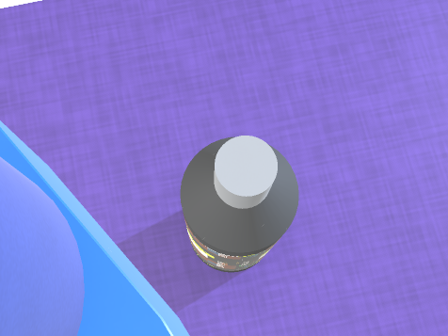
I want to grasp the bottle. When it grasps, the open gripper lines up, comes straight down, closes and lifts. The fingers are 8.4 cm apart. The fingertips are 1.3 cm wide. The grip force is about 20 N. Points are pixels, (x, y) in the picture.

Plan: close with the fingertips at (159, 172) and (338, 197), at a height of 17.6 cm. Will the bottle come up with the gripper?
Yes.
